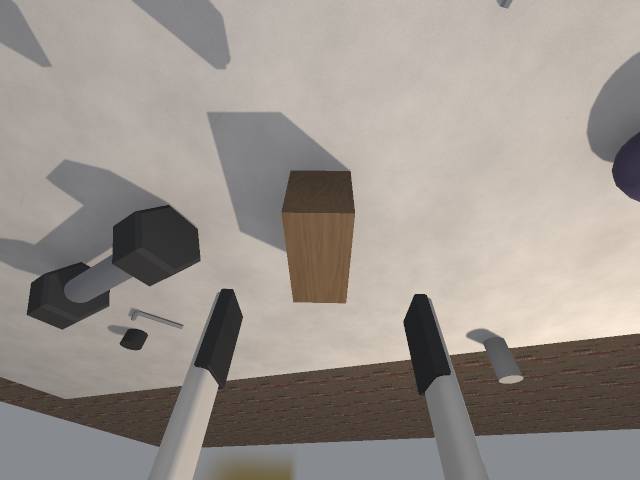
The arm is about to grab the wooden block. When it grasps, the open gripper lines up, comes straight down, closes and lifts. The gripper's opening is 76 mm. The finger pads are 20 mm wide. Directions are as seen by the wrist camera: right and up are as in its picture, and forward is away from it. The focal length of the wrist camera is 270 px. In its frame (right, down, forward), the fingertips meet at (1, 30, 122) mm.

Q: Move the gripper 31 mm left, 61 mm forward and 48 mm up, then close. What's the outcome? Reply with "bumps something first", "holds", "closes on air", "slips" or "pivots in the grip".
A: bumps something first

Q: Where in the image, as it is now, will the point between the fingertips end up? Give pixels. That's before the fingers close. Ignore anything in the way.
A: (276, 213)

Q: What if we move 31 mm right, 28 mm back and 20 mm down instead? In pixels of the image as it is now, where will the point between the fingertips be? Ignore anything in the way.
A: (413, 385)

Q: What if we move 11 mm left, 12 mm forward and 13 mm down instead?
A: (300, 327)

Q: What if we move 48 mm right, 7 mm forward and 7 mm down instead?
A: (425, 317)
